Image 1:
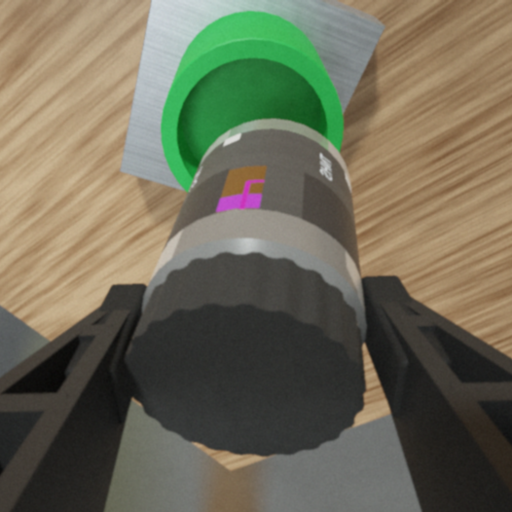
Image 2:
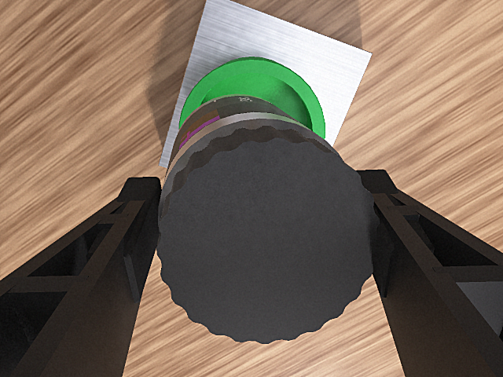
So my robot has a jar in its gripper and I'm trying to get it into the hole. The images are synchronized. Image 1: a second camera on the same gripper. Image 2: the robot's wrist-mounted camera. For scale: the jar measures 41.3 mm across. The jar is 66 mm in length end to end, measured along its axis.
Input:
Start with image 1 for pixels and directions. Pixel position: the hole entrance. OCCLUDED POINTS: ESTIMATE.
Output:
(251, 140)
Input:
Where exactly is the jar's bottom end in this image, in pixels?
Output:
(272, 192)
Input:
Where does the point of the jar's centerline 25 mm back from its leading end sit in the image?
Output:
(264, 246)
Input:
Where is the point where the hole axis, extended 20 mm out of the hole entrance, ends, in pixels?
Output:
(253, 166)
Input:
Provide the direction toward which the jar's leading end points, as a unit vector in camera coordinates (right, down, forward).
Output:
[0.13, -0.66, 0.74]
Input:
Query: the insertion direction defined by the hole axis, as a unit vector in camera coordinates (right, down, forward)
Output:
[0.00, -0.65, 0.76]
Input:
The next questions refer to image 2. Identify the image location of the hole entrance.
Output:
(251, 135)
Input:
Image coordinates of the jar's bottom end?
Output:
(236, 158)
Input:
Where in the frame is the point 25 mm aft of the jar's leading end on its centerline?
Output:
(245, 180)
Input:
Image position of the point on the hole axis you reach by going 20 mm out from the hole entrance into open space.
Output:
(251, 146)
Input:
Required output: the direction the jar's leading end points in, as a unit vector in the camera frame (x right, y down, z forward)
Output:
[-0.10, -0.31, 0.95]
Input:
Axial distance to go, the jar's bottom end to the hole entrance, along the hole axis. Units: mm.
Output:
36 mm
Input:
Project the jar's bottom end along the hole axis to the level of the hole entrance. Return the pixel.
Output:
(239, 135)
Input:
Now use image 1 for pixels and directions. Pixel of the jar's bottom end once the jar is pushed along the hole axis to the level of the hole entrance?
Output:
(266, 139)
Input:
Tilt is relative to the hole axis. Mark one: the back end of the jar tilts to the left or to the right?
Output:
left
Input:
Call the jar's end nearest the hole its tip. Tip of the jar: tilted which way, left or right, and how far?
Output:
7° to the right
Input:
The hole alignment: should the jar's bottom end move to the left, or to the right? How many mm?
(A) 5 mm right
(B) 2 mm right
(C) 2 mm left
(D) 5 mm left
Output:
D
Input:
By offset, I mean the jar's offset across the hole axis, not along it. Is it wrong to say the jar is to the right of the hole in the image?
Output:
No
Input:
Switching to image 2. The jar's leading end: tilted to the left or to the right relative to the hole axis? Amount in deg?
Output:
7° left
